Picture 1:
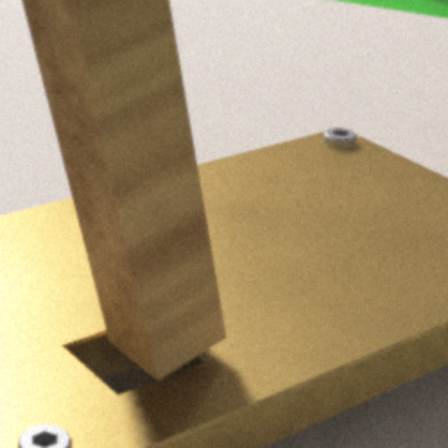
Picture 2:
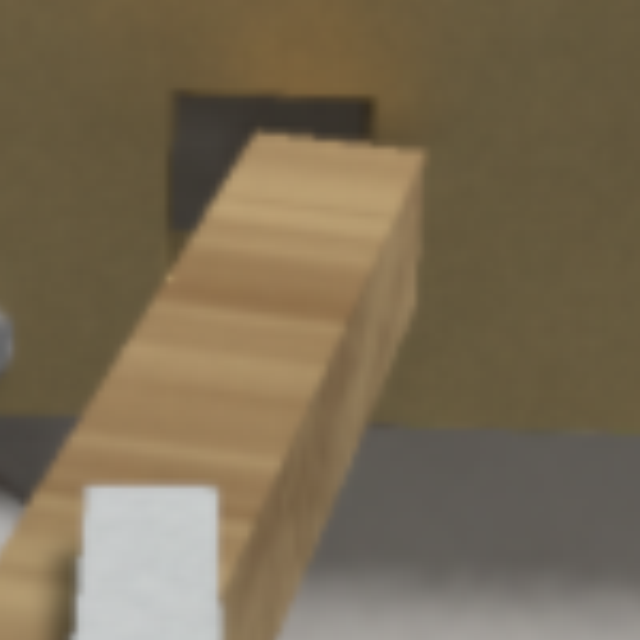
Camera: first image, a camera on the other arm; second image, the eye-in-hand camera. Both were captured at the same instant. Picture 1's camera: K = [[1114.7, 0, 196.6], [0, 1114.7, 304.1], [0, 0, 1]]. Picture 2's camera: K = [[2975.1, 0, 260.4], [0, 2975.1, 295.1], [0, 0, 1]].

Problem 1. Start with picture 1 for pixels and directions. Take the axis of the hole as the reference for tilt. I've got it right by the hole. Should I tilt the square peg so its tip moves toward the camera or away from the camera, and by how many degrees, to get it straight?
Tip toward the camera, 8°
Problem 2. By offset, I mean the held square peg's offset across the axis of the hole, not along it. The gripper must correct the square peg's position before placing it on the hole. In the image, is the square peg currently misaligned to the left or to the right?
To the right
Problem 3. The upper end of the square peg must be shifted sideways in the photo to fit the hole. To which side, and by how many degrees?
Right, 11°
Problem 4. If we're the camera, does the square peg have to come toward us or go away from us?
toward us
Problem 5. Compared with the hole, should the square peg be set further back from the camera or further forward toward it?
Further forward
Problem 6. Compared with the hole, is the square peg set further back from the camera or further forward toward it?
Further back
